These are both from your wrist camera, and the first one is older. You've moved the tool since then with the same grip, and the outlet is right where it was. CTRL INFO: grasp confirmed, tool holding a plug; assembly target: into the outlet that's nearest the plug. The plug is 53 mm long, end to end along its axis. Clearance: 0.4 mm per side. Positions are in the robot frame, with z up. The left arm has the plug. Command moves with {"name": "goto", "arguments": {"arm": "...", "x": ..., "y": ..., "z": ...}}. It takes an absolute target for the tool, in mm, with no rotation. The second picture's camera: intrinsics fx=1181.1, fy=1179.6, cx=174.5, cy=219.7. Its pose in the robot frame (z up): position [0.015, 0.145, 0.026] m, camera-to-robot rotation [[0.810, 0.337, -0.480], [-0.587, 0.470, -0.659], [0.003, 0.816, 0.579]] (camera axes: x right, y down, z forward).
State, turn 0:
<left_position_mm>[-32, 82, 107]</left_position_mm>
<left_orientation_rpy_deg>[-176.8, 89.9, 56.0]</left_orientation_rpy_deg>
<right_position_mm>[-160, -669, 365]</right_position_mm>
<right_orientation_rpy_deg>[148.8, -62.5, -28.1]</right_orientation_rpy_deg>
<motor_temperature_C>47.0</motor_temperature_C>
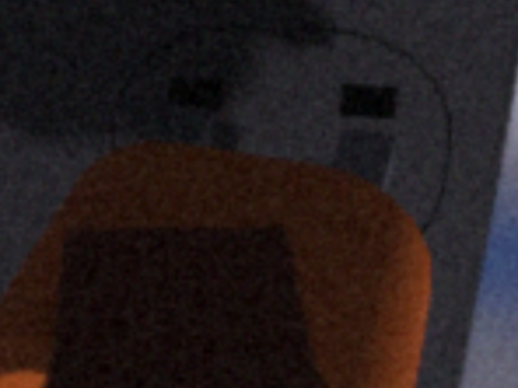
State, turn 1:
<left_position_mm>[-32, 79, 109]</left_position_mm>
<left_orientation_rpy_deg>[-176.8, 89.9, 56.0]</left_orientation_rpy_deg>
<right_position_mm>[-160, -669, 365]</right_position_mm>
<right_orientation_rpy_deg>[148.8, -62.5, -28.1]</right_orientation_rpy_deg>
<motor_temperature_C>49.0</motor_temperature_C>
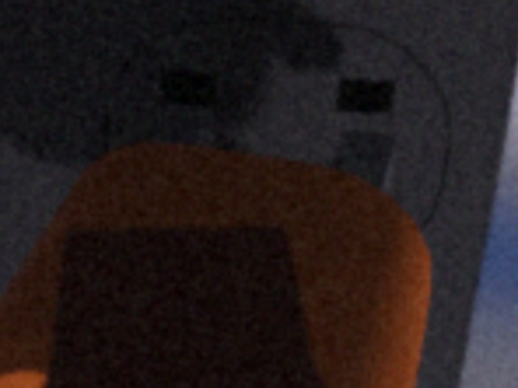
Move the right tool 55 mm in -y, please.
{"name": "goto", "arguments": {"arm": "right", "x": -160, "y": -724, "z": 365}}

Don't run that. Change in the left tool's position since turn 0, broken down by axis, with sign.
[0, -3, 2]

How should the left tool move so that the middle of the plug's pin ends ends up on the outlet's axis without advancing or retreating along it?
{"name": "goto", "arguments": {"arm": "left", "x": -32, "y": 79, "z": 108}}
